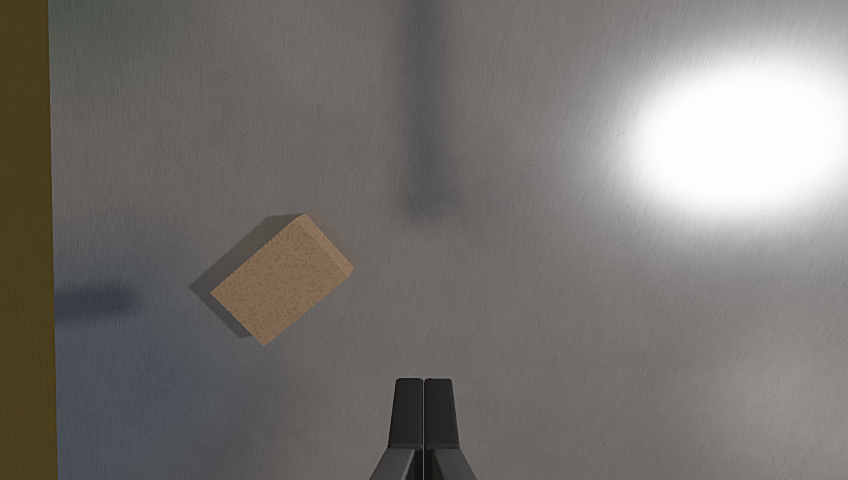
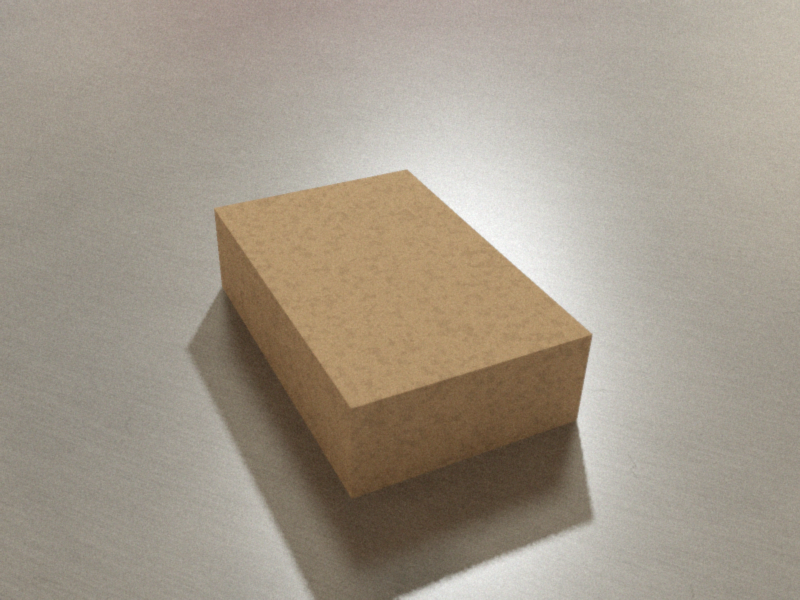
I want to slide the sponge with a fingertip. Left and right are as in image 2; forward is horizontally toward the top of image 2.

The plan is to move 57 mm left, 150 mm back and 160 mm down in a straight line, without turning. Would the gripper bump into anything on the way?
No.
